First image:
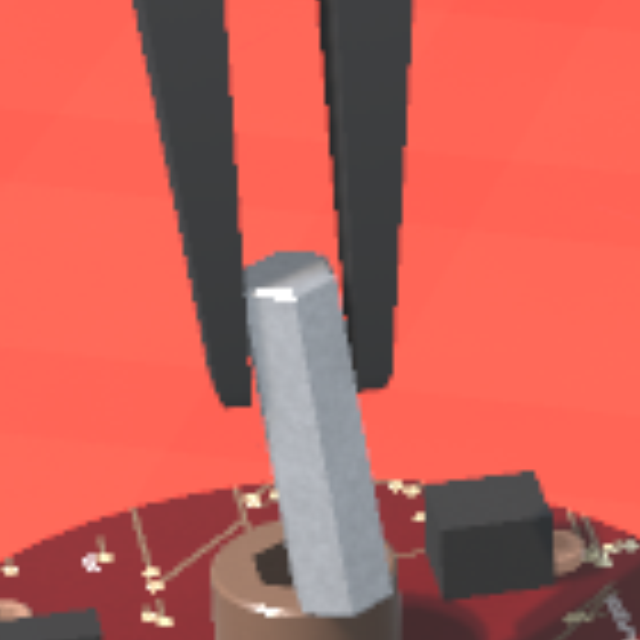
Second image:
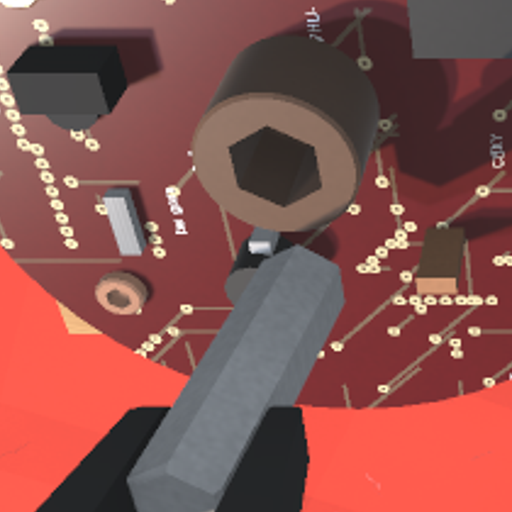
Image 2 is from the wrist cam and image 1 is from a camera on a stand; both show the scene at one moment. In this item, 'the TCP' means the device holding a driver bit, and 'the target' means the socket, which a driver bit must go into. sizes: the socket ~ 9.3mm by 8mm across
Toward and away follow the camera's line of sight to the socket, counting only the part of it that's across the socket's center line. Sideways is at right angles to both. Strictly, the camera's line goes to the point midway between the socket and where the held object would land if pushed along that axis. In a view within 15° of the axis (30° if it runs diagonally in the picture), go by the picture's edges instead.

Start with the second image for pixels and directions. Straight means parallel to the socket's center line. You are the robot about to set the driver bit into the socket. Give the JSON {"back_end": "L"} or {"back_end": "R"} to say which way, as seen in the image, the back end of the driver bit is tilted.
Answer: {"back_end": "L"}

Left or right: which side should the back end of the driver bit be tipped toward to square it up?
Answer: Right

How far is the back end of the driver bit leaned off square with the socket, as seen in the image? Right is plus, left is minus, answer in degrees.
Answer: -7.1°

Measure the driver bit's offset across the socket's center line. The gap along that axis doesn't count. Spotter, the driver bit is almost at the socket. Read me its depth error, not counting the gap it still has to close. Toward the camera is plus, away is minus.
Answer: -9.2 mm

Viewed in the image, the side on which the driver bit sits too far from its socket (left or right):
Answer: Right

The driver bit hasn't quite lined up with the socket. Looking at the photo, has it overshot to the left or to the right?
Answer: It has overshot to the right.
